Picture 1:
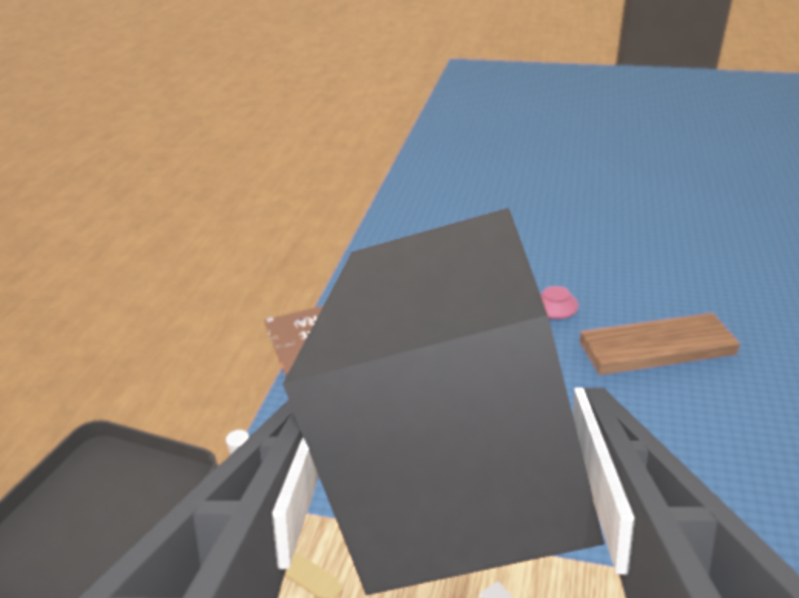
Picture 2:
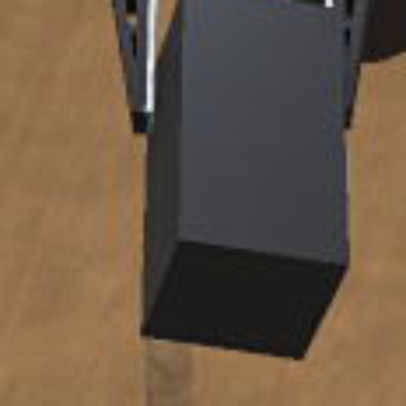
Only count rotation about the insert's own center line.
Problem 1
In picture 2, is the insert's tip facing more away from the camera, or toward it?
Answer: toward

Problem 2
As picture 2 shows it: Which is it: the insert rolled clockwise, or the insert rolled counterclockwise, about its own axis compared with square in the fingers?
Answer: clockwise

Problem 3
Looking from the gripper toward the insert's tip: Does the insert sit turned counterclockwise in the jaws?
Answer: yes

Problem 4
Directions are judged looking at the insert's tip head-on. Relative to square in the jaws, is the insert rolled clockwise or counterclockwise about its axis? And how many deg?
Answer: clockwise, 16°
